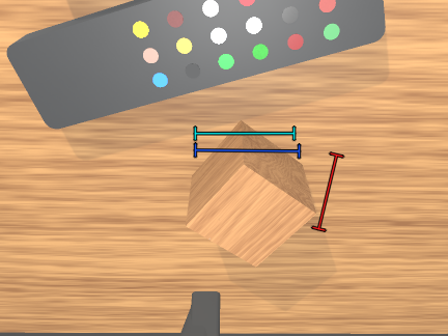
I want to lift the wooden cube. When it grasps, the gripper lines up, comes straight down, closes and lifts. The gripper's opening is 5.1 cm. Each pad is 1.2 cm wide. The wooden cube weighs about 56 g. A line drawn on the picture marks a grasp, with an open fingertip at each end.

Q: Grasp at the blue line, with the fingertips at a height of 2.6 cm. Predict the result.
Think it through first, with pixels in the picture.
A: Open fingertips: (195, 150) and (299, 151)
Way in: clear.
The fingers overlap it by 1.9 cm from their tips.
They meet a corner or a slope.
That's too steep for friction to hold.
Answer: It slips out as the fingers close.
